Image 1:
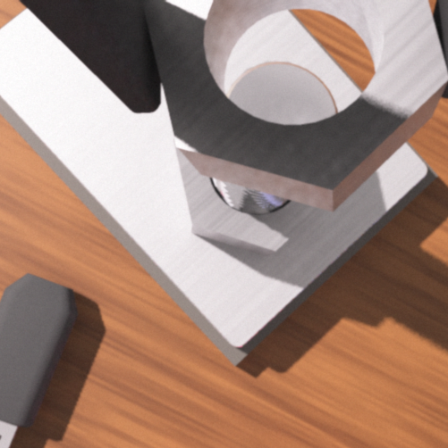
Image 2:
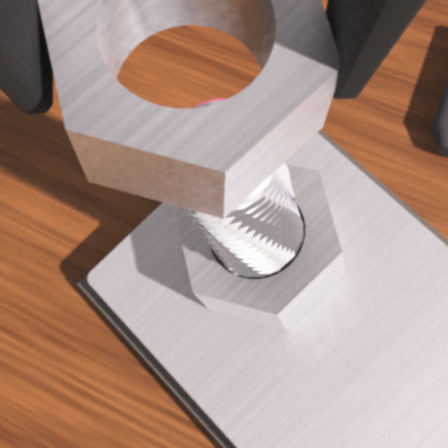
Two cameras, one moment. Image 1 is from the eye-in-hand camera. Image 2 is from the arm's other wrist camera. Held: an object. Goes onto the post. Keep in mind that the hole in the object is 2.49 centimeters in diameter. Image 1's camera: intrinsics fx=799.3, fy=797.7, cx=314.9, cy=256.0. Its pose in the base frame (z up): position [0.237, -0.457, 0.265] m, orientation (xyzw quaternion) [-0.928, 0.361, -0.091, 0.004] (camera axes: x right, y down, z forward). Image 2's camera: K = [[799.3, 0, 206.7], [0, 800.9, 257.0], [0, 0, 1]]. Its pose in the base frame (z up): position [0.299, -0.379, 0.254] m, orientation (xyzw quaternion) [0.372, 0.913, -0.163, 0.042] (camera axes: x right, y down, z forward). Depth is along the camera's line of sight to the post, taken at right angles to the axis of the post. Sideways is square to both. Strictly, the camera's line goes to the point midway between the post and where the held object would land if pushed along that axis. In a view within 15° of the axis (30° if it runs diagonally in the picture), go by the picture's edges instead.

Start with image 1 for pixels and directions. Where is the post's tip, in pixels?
x=281, y=118
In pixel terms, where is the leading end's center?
x=300, y=81
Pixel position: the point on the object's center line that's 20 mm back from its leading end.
x=293, y=37
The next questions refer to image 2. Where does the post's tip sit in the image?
x=218, y=151
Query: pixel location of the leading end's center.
x=190, y=93
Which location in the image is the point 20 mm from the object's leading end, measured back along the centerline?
x=186, y=27
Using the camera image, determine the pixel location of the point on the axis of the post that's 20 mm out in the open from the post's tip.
x=196, y=105
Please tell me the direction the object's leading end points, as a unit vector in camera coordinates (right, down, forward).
[0.01, 0.26, 0.97]
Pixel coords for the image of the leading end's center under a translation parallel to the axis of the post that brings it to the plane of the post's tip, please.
x=218, y=152
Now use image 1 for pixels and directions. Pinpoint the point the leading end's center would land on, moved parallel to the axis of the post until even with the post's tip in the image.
x=281, y=118
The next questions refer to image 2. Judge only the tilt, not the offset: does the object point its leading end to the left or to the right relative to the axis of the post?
left
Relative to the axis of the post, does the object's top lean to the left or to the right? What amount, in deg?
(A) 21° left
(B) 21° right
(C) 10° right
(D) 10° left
C
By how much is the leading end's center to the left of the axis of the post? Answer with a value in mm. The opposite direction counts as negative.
0.1
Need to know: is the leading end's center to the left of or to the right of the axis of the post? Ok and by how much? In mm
left, 0.1 mm
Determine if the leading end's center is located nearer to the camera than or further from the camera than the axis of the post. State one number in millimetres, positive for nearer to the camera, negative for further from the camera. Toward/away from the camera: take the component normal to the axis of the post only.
0.0
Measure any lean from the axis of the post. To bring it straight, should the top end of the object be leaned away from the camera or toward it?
Lean it 5 degrees away from the camera.
